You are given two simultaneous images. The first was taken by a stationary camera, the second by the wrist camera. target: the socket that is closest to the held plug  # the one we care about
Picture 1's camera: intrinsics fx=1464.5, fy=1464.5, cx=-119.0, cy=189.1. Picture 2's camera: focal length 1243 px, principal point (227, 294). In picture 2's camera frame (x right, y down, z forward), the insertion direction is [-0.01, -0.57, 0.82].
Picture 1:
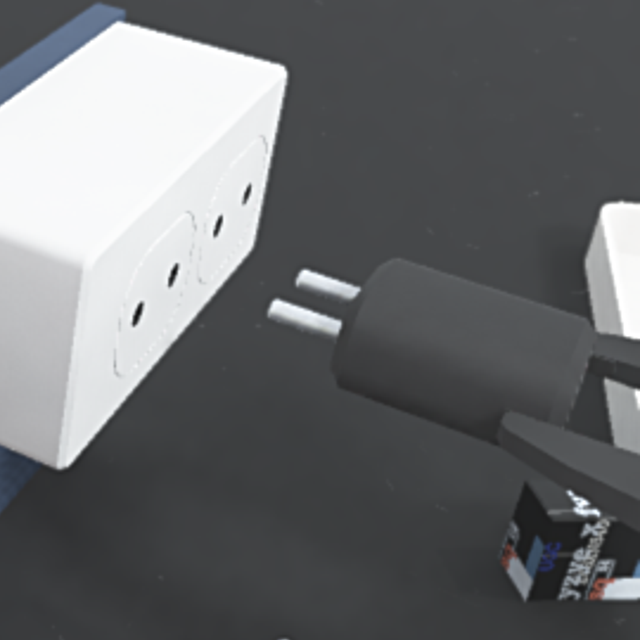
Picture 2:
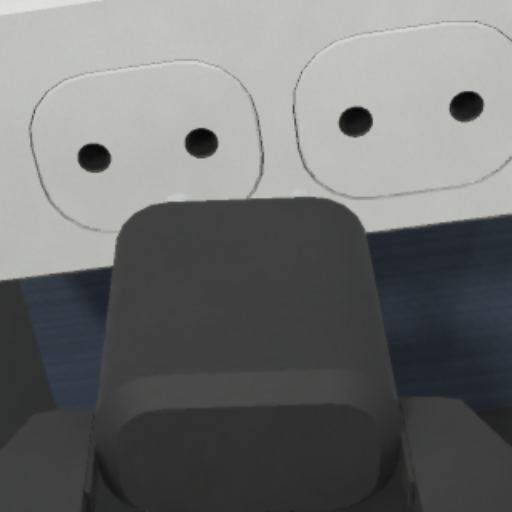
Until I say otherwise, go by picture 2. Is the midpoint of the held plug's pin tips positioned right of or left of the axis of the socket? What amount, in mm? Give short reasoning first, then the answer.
Tip at (239, 201), socket at (147, 150)
Gap along the axis ≈ 23.4 mm
Pushed straight in, it lands at (236, 132)
Its miss has a component of 88.7 px right
Scale that way ≈ 5.76 px/mm
Offset = 88.7 / 5.76 = 15.4 mm
=> Right, 15.4 mm
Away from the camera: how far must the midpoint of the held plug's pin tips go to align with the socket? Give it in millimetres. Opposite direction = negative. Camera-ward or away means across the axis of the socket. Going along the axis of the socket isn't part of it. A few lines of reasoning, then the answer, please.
Picture 2: tip at (239, 201), socket at (147, 150)
Picture 1: tip at (285, 293), socket at (156, 294)
Let g be the gap along the axis, d the offset away from picture 2's camera, and s the offset to the right in picture 2
s ≈ 15.4 mm
In picture 2 it looks 6.4 mm out along the axis: 0.47 g + 0.88 d - 0.07 s = 6.4
In picture 1 it looks 26.0 mm out along the axis: 0.96 g + 0.11 d + 0.25 s = 26.0
Solving: g = 23.5 mm, d = -4.1 mm
=> +4.1
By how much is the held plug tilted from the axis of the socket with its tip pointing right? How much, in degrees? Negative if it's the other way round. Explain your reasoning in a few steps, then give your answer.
Tip at (239, 201)
50 mm back along its center line: (246, 405)
If it were straight, that would be at (246, 405)
The difference has a component of 0.0 px left
At about 8.04 px/mm, that's 0.0 / 8.04 = 0.0 mm
Its rear end leans asin(0.0 / 50) = 0° that way
=> 0
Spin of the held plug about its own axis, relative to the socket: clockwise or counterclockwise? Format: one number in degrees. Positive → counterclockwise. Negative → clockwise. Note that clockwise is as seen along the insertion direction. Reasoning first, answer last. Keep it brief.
Across its tip, its midline runs from (165, 203) to (313, 198)
Matched to the socket, that would run from (166, 210) to (312, 191)
So it's rolled about 6° clockwise
=> -6
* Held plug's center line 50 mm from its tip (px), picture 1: (523, 375)
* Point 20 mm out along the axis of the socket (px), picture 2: (142, 209)
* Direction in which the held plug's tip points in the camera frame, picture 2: [-0.01, -0.57, 0.82]
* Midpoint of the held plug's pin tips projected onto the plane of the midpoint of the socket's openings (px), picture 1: (185, 258)
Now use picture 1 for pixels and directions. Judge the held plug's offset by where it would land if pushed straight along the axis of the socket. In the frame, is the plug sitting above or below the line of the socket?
Above
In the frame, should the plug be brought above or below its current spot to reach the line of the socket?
Below
